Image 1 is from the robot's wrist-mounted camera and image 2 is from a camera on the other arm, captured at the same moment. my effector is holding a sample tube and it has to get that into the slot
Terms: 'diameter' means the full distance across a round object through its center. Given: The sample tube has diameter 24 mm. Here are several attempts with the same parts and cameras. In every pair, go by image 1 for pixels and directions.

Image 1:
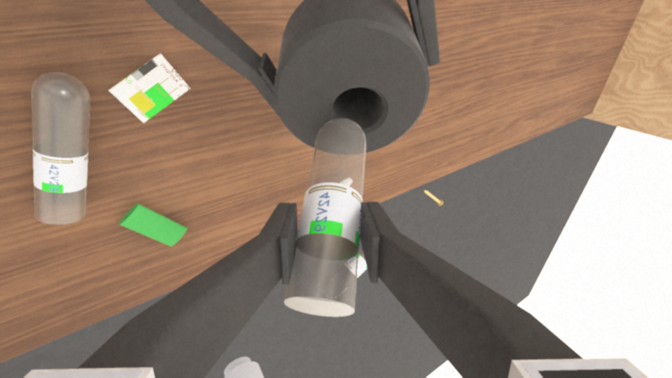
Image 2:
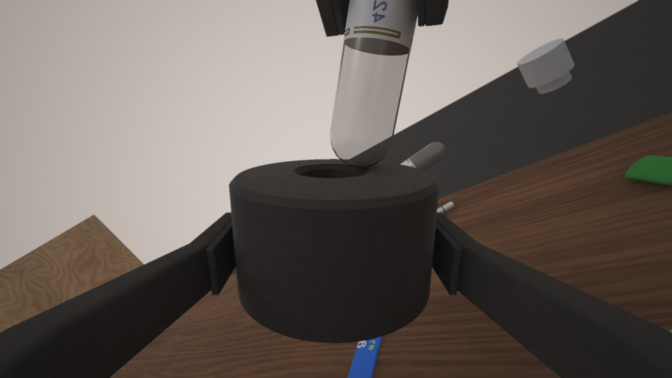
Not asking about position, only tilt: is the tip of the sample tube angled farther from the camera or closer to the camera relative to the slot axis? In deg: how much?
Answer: closer, 3 degrees

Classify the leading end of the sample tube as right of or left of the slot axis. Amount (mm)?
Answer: left, 7.7 mm

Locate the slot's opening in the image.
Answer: (358, 112)

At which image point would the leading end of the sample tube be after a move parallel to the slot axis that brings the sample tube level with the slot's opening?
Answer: (343, 125)

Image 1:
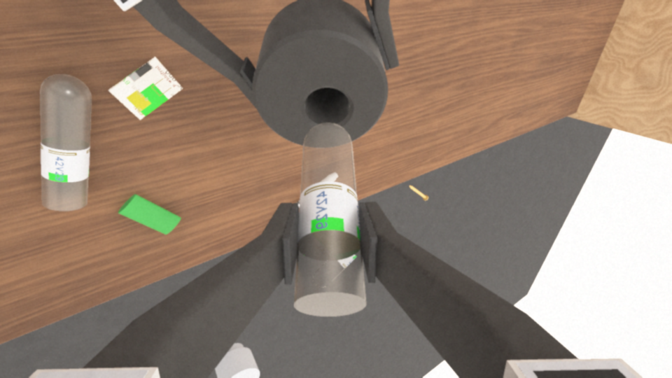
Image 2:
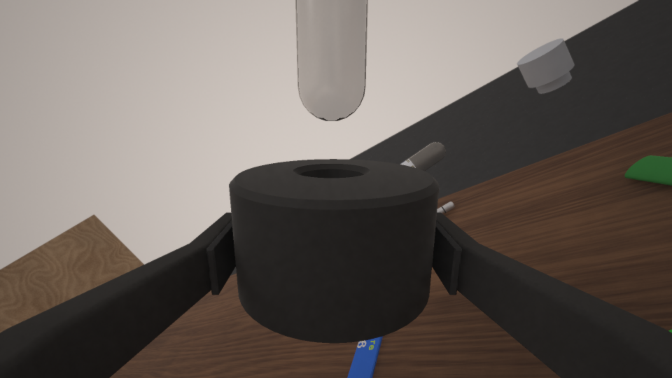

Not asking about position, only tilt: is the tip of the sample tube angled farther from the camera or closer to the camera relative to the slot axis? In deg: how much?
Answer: 0 degrees

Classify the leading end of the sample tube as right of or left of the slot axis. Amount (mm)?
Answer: 0.0 mm

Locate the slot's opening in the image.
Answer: (327, 109)

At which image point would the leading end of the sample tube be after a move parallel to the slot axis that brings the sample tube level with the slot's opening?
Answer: (327, 109)

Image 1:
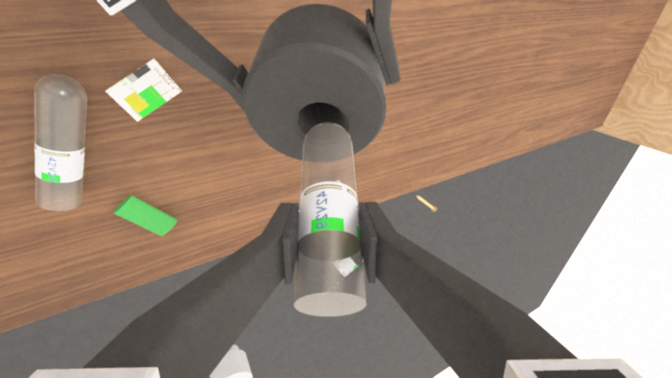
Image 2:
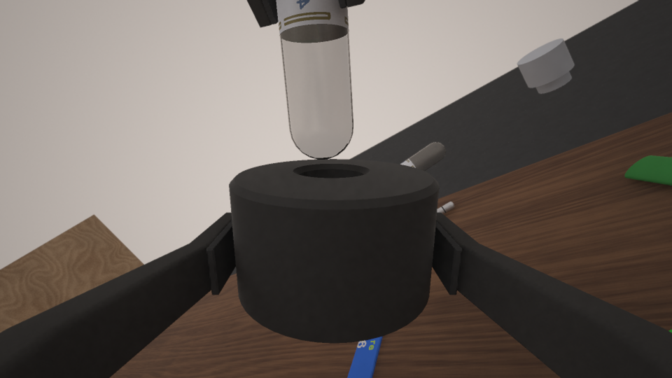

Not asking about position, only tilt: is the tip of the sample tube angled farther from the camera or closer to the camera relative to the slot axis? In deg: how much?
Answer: farther, 1 degree

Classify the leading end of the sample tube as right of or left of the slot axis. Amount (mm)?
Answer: right, 3.7 mm

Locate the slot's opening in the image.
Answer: (320, 124)

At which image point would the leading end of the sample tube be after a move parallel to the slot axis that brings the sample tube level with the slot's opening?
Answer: (328, 126)

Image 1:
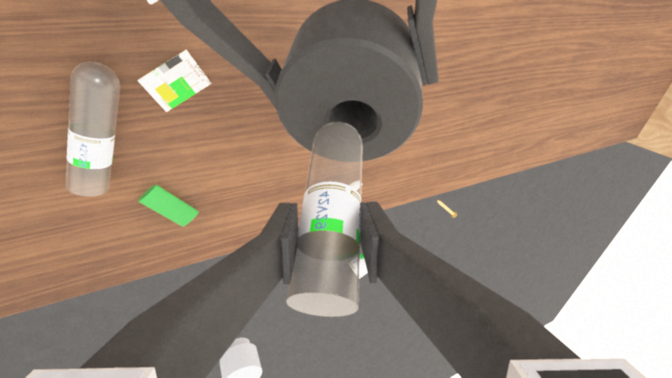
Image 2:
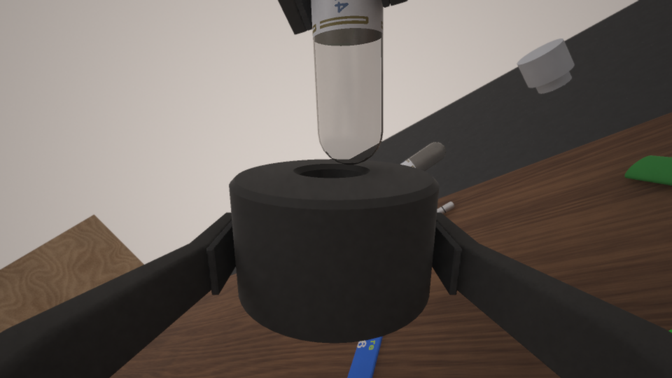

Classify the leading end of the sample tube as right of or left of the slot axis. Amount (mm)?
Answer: left, 6.3 mm

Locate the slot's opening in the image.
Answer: (352, 123)

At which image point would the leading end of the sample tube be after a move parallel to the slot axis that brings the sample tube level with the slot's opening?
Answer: (339, 127)

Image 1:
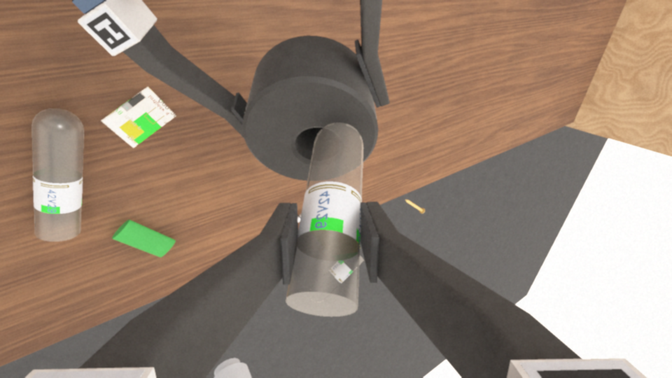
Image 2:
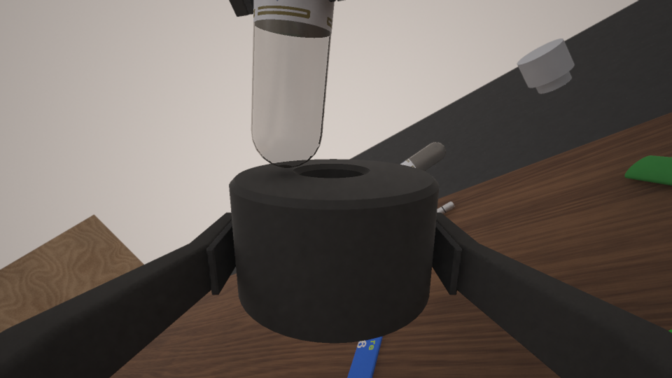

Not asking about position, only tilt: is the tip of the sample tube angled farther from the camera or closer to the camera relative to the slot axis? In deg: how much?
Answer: 0 degrees

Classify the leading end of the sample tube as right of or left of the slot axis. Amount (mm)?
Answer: right, 12.0 mm

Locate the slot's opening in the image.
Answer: (317, 147)

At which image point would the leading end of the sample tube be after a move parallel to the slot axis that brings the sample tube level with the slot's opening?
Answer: (340, 128)

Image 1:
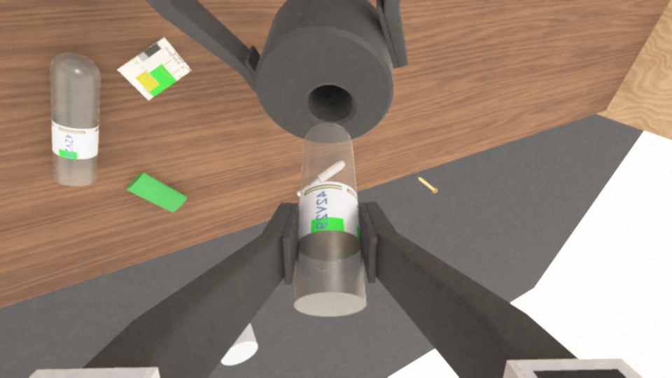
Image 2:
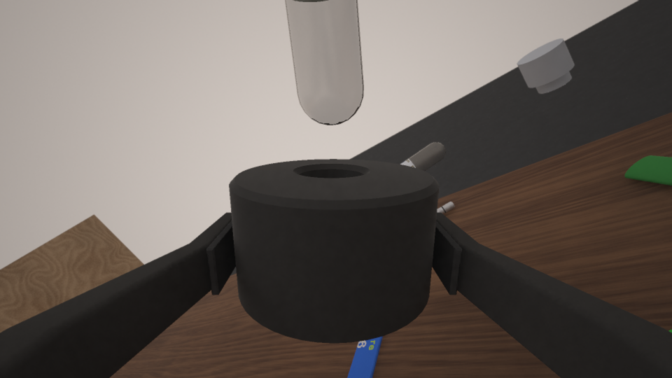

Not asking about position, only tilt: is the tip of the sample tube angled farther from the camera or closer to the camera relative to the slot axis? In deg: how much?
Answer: farther, 5 degrees

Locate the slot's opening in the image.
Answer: (329, 106)

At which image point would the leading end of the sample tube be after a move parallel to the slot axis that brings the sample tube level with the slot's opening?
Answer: (329, 109)
